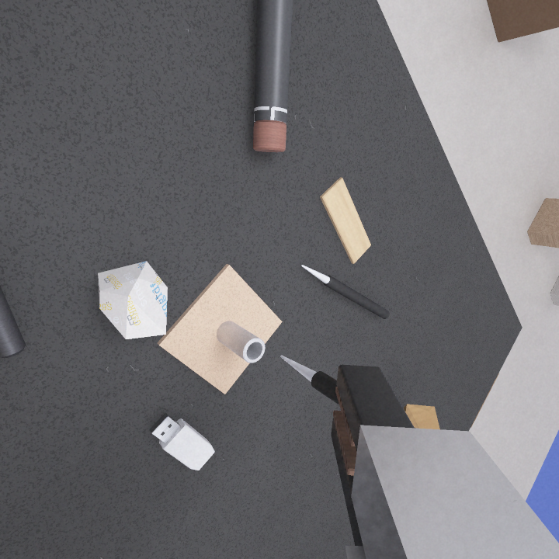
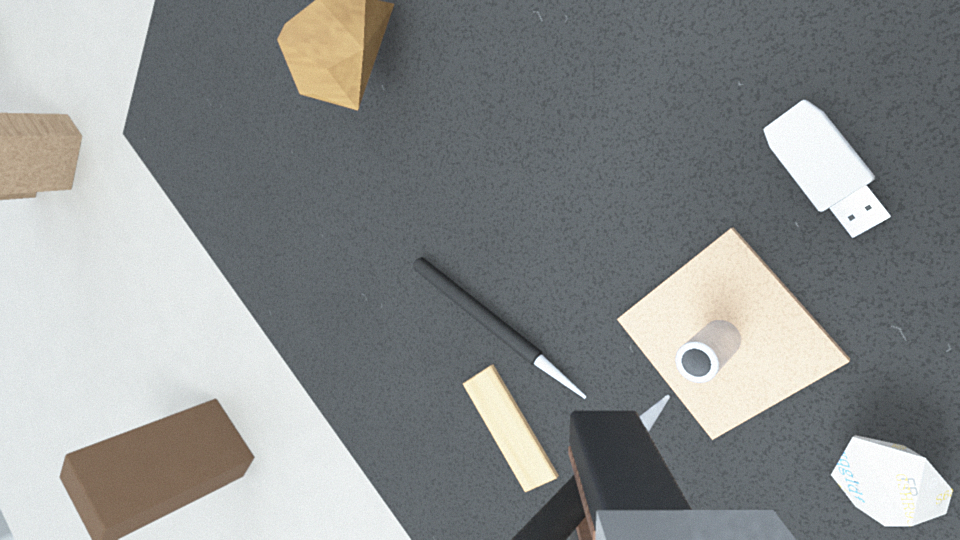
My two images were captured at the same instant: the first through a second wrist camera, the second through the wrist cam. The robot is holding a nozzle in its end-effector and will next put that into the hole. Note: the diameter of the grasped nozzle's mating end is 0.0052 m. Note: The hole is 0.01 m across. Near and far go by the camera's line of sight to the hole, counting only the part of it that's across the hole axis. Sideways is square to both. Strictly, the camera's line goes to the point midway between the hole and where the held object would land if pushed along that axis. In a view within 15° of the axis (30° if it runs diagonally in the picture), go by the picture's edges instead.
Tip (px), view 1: (281, 356)
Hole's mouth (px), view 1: (254, 350)
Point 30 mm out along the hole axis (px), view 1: (289, 374)
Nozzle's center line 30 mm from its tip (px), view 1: (321, 382)
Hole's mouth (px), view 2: (696, 362)
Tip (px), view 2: (667, 396)
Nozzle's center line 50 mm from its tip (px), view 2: (600, 471)
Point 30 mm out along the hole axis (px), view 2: (664, 393)
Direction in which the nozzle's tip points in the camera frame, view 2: [0.57, -0.20, 0.80]
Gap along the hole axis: 20.8 mm
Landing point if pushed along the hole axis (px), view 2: (689, 375)
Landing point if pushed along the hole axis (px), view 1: (258, 341)

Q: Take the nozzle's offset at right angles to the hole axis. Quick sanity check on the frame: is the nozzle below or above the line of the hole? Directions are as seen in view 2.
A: Below

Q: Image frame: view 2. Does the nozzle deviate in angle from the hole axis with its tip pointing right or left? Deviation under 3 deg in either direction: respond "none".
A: none

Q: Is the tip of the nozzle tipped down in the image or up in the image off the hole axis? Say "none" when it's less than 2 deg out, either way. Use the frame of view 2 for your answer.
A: none

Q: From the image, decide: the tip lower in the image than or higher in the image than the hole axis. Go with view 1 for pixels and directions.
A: Higher

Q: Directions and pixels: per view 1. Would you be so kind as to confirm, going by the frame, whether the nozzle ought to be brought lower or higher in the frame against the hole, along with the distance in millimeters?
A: Lower, 5.0 mm
